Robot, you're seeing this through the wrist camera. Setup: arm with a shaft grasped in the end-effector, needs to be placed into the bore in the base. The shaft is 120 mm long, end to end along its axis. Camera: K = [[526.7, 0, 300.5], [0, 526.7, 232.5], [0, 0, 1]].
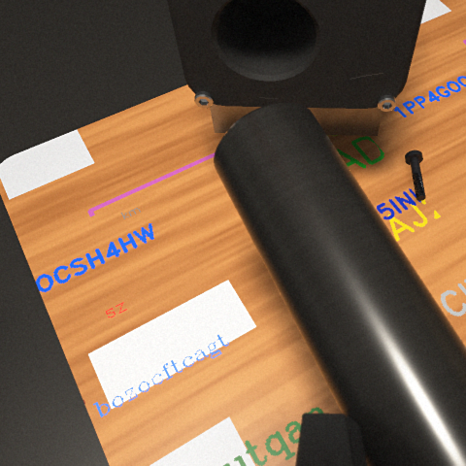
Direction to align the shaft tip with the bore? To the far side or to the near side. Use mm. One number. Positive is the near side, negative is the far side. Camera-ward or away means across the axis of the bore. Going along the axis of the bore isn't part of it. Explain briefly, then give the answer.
Tip at [262, 139], bore at [266, 39]
Gap along the axis ≈ 37.7 mm
Pushed straight in, it lands at [268, 41]
Its miss has a component of 1.1 px to the far side
Scale that way ≈ 2.8 px/mm
Offset = 1.1 / 2.8 = 0.4 mm
Answer: 0.4

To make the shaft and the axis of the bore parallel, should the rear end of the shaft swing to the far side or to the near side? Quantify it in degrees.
1 degree to the near side

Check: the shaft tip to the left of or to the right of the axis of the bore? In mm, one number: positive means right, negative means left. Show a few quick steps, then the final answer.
Tip at [262, 139], bore at [266, 39]
Gap along the axis ≈ 37.7 mm
Pushed straight in, it lands at [268, 41]
Its miss has a component of 2.9 px right
Scale that way ≈ 3.41 px/mm
Offset = 2.9 / 3.41 = 0.9 mm
Answer: 0.9

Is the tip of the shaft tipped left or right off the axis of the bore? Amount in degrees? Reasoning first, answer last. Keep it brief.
Tip at [262, 139]
50 mm back along its center line: [359, 304]
If it were straight, that would be at [250, 322]
The difference has a component of 108.6 px right
At about 4.64 px/mm, that's 108.6 / 4.64 = 23.4 mm
Its rear end leans asin(23.4 / 50) = 28° that way, so its tip points left
Answer: 28 degrees left
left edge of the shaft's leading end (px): [218, 153]
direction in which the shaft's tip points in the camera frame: [-0.45, -0.80, 0.40]
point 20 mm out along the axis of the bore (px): [262, 88]
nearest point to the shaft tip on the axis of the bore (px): [259, 138]
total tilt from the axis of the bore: 28 degrees
